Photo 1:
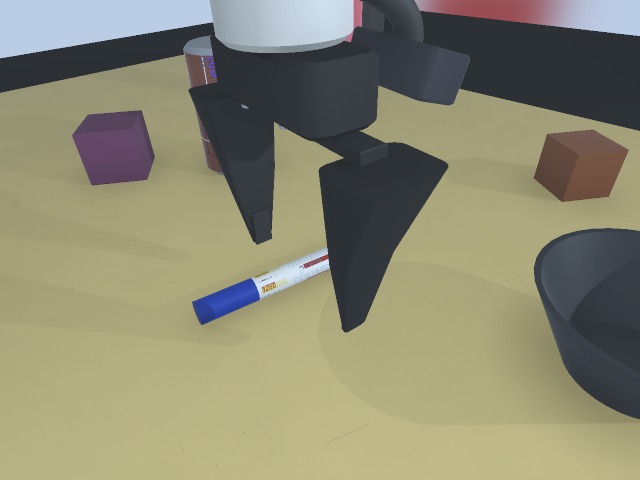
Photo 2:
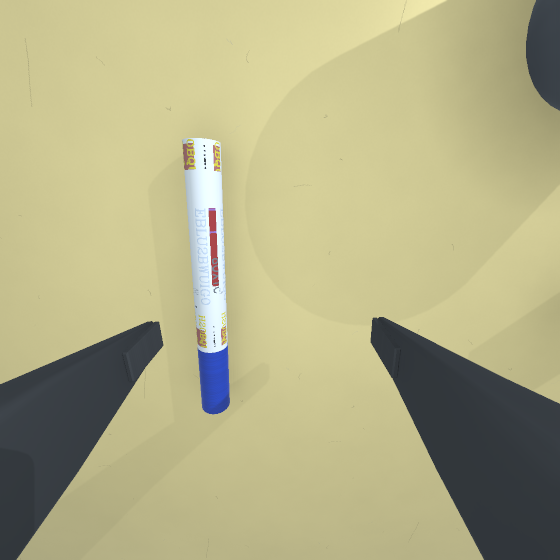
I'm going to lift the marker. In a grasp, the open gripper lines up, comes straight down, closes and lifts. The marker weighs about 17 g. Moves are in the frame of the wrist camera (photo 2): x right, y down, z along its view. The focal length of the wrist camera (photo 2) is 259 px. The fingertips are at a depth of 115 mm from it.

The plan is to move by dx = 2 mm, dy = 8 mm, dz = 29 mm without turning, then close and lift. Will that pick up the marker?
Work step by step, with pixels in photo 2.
Open fingertips: [189, 336] and [356, 334]
Their height above the table: 5 mm
Way in: clear.
The fingers overlap it by 11 mm from their tips.
Width at the pads: 18 mm
Once gripped, the pads press on it head-on.
Weight: about 17 g
Center of mass: [210, 294], 28 mm horizontally from the middle of where it's gripped
The pads can hold that.
Answer: Yes.
